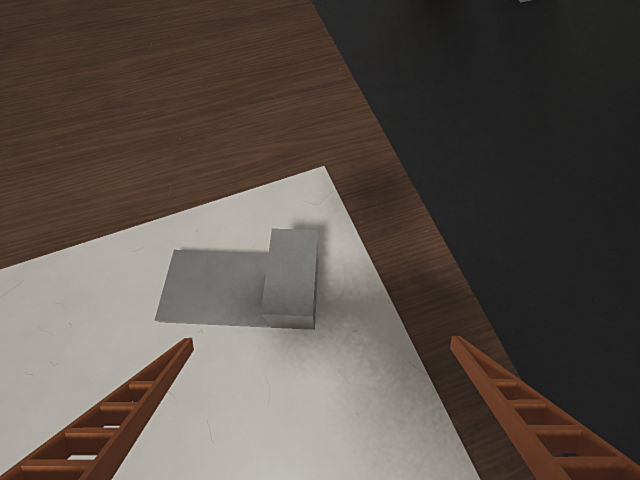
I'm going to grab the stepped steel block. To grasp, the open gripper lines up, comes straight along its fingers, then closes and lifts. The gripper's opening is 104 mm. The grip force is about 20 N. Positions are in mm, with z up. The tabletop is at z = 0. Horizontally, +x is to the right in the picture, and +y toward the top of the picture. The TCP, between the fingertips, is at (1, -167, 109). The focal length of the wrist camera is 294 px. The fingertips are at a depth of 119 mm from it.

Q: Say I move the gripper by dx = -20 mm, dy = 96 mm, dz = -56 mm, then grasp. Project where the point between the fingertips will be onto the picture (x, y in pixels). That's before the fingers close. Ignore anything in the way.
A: (294, 209)

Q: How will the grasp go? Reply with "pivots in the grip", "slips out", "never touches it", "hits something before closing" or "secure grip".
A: never touches it

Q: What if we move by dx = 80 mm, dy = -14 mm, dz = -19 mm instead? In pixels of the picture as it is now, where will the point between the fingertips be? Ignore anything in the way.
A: (502, 380)

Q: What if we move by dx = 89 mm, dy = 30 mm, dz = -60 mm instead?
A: (463, 302)
